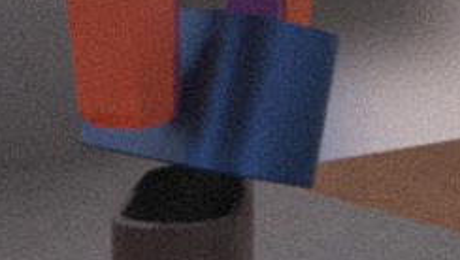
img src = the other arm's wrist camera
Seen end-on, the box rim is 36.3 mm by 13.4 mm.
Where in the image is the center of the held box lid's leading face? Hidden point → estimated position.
(188, 165)
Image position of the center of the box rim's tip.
(188, 191)
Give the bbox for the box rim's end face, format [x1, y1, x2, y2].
[110, 163, 252, 228]
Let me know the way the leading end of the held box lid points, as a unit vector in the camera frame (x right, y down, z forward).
[-0.17, 0.98, -0.08]
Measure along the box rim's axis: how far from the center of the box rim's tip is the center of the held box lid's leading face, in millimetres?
2.7 mm
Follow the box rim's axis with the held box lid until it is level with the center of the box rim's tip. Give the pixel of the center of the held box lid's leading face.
(189, 187)
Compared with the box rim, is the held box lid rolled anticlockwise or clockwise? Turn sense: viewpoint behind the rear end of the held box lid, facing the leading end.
anticlockwise
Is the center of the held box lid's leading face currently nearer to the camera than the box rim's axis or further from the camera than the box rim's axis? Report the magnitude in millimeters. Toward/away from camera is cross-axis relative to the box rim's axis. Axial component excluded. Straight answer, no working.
further, 2.4 mm
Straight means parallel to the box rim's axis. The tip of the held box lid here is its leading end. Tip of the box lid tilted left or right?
Left
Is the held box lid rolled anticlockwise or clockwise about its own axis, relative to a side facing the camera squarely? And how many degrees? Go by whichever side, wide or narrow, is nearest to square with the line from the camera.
anticlockwise, 29 deg
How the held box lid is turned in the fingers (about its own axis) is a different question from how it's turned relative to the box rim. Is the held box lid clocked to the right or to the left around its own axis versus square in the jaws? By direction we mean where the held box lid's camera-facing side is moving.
left
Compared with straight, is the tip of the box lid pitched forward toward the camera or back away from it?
The tip is pitched forward toward the camera.
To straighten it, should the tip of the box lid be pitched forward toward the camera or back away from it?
The tip should be pitched back away from the camera.
